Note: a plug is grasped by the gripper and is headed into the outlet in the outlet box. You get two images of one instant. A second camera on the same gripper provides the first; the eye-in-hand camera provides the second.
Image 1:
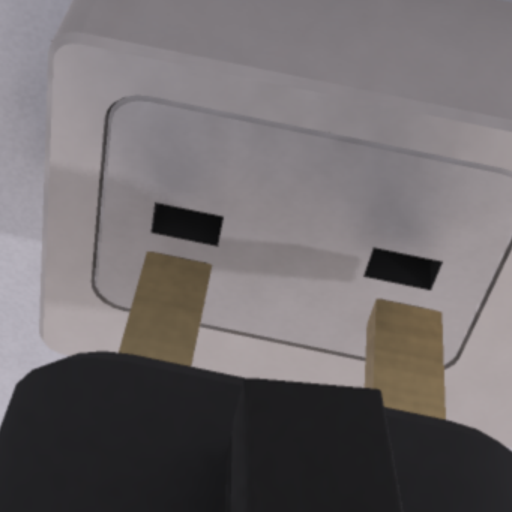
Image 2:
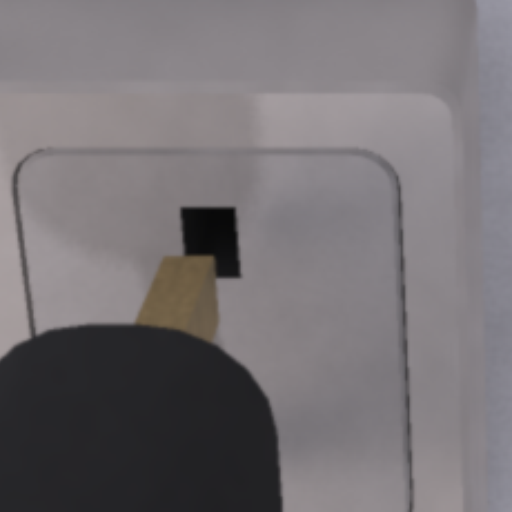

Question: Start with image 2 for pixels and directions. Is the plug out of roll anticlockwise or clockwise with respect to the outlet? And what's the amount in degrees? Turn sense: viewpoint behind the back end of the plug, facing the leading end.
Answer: 0°

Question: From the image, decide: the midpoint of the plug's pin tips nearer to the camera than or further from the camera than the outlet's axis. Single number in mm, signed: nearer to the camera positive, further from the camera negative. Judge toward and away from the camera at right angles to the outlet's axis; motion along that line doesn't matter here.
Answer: -0.2

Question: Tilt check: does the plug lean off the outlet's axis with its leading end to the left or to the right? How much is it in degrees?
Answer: 0°
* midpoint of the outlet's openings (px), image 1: (294, 247)
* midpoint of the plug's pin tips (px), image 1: (291, 290)
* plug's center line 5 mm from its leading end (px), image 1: (285, 335)
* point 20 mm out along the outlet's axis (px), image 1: (271, 439)
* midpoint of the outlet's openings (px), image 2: (219, 352)
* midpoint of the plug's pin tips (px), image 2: (203, 397)
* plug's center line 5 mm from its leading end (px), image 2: (187, 444)
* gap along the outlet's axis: 5.1 mm
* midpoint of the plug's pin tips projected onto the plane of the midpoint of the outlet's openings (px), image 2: (218, 353)
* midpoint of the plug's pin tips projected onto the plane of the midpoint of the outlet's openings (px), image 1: (296, 248)

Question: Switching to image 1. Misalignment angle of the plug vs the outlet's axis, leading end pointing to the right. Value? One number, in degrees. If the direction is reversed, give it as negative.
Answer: 0
